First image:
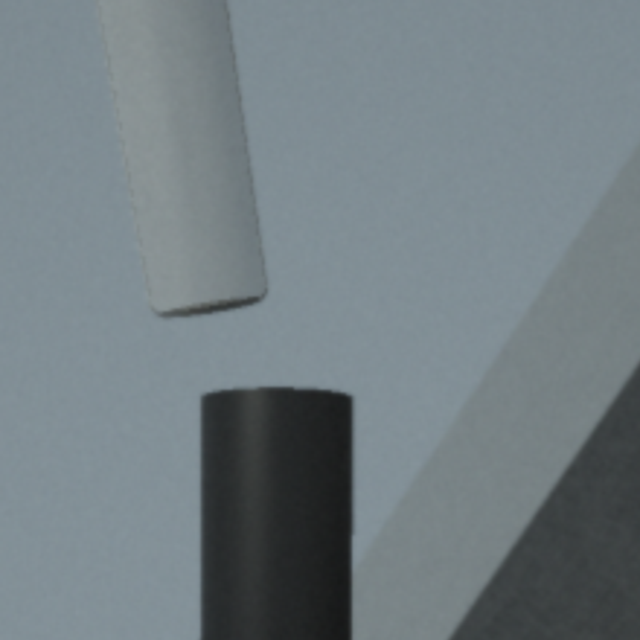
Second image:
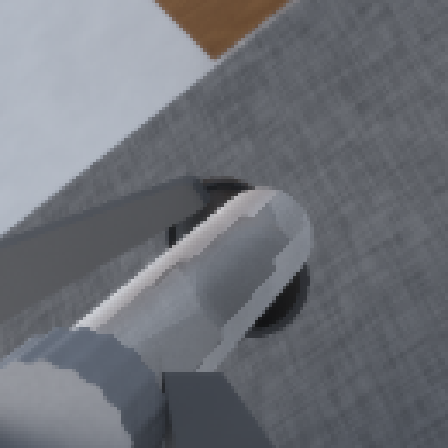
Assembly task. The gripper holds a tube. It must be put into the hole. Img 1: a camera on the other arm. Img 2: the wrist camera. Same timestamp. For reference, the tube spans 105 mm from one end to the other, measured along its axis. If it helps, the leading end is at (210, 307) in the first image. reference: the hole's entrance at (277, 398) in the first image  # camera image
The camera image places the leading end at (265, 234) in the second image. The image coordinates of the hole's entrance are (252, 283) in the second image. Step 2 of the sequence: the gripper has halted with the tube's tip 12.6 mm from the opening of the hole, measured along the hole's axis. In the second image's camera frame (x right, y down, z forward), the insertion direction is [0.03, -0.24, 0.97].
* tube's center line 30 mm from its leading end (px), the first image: (170, 59)
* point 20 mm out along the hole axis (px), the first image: (277, 238)
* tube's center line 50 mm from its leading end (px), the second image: (184, 313)
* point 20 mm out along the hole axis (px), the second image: (268, 308)
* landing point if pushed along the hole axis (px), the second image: (255, 222)
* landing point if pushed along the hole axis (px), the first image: (210, 404)

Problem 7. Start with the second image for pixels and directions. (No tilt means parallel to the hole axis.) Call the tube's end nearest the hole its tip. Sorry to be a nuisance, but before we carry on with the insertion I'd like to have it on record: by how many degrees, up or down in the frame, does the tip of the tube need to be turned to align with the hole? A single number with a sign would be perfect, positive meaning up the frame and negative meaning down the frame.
-3°

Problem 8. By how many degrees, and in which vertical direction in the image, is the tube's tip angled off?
3° up

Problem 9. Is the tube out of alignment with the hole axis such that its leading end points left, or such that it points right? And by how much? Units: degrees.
right, 20°

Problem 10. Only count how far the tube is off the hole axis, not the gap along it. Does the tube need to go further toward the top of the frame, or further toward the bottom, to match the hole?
Further toward the bottom

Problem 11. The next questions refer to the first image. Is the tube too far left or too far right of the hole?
left

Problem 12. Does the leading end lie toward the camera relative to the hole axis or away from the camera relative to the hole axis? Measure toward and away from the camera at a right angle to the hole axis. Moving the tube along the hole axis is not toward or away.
away
